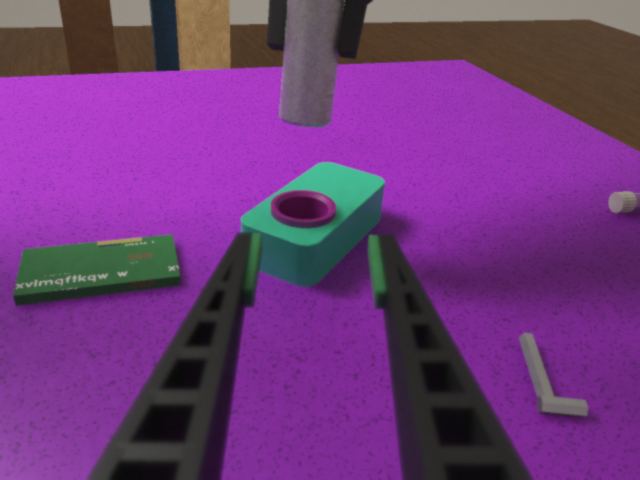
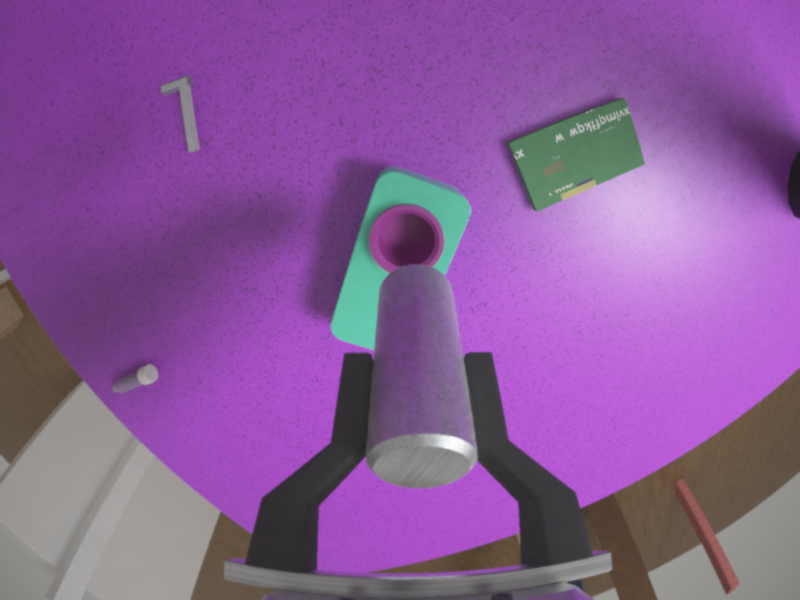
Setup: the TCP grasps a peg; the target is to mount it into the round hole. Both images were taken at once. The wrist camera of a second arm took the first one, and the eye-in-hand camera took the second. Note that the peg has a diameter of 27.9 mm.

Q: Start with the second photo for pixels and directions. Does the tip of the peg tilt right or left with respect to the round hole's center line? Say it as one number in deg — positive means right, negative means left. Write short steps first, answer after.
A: Tip at (415, 292)
50 mm back along its center line: (419, 397)
If it were straight, that would be at (422, 371)
The difference has a component of 4.1 px left
At about 3.63 px/mm, that's 4.1 / 3.63 = 1.1 mm
Its back end leans asin(1.1 / 50) = 1° that way, so its tip points right
Final answer: 1
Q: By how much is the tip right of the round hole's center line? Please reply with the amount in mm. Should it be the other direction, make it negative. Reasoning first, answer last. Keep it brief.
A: Tip at (415, 292), round hole at (406, 242)
Gap along the axis ≈ 46.4 mm
Pushed straight in, it lands at (411, 252)
Its miss has a component of 4.4 px right
Scale that way ≈ 2.03 px/mm
Offset = 4.4 / 2.03 = 2.2 mm
Final answer: 2.2
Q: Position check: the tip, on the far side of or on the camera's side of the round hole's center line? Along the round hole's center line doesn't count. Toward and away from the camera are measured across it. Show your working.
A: The second photo: tip at (415, 292), round hole at (406, 242)
The first photo: tip at (304, 122), round hole at (303, 205)
Let g be the gap along the axis, d the offset away from the second photo's camera, and s the offset to the right in the second photo
s ≈ 2.2 mm
In the second photo it looks 19.3 mm out along the axis: 0.3 g + 0.95 d - 0.02 s = 19.3
In the first photo it looks 43.5 mm out along the axis: 0.88 g + 0.48 d + 0.05 s = 43.5
Solving: g = 46.1 mm, d = 5.8 mm
Final answer: Far side
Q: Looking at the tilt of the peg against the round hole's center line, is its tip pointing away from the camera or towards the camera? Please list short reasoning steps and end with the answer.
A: Tip at (415, 292)
50 mm back along its center line: (419, 397)
If it were straight, that would be at (422, 371)
The difference has a component of 27.7 px away from the camera
At about 2.79 px/mm, that's 27.7 / 2.79 = 9.9 mm
Its back end leans asin(9.9 / 50) = 11° that way, so its tip points towards the camera
Final answer: Towards
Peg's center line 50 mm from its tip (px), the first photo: (314, 22)
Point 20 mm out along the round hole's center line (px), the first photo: (305, 172)
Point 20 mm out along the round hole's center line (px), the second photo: (407, 255)
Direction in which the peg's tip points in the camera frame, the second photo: [0.01, -0.61, 0.79]
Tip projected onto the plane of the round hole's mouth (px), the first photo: (301, 199)
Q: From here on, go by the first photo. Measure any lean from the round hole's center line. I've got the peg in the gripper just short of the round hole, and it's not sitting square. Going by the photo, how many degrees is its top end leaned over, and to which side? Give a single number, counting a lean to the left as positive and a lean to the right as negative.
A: -2°
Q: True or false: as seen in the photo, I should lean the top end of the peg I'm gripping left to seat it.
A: True
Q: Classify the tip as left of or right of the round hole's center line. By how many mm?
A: Left, 1.6 mm
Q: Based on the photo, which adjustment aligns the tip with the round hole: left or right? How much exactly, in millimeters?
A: Right, 1.6 mm
